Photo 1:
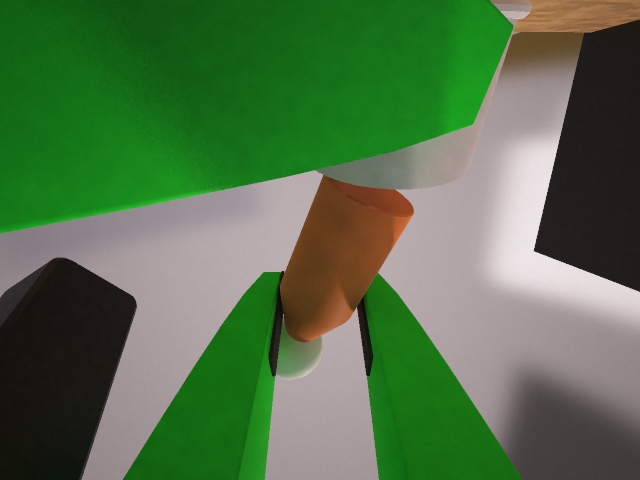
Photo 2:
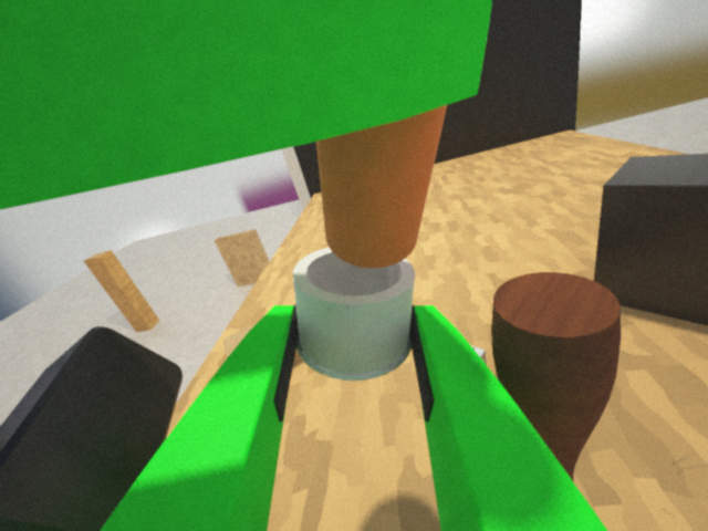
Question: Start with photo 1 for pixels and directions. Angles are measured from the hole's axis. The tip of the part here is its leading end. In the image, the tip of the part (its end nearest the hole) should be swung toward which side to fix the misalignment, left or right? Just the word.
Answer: left
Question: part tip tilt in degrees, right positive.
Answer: 19
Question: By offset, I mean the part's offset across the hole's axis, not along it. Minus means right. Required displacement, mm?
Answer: -2 mm
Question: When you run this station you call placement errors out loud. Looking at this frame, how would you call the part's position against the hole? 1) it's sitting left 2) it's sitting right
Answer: 1
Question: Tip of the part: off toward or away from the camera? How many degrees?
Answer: Away, 10°
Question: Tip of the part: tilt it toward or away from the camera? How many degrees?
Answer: Toward, 10°
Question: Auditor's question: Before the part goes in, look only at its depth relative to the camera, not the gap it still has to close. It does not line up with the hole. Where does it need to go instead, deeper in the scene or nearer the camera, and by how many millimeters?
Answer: Nearer the camera, 5 mm
